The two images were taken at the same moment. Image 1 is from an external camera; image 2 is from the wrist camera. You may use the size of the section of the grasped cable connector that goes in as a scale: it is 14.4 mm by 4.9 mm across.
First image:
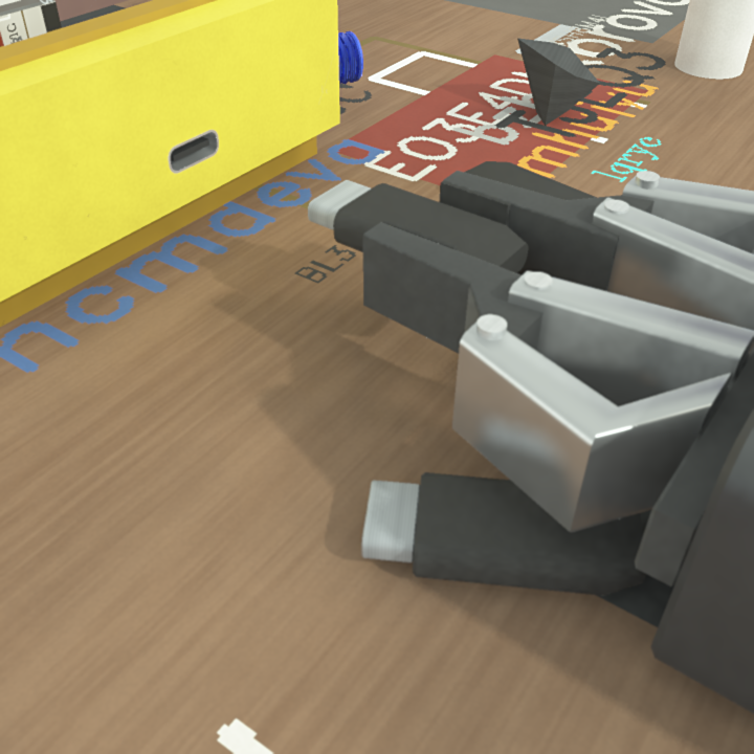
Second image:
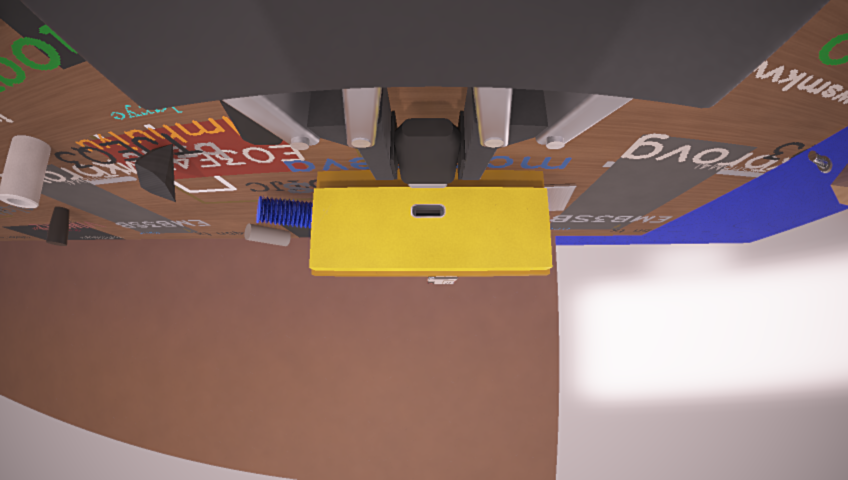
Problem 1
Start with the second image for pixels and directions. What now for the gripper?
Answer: It's lined up and straight, so guide it straight in.
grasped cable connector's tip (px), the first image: (328, 200)
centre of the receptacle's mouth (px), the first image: (194, 151)
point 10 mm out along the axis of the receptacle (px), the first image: (225, 162)
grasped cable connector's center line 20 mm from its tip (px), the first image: (406, 228)
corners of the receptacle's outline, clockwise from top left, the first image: (168, 151), (215, 129), (218, 151), (172, 173)
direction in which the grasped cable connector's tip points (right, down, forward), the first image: [-0.81, -0.39, 0.45]
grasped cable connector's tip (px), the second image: (427, 181)
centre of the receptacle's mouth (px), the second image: (428, 210)
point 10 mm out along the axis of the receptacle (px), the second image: (428, 204)
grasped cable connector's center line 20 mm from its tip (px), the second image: (427, 161)
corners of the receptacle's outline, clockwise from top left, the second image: (412, 205), (444, 205), (444, 216), (412, 216)
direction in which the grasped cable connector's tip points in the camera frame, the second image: [0.01, 0.20, 0.98]
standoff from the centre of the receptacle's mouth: 40.3 mm
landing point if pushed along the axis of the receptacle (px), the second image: (427, 211)
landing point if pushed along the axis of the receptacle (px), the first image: (194, 150)
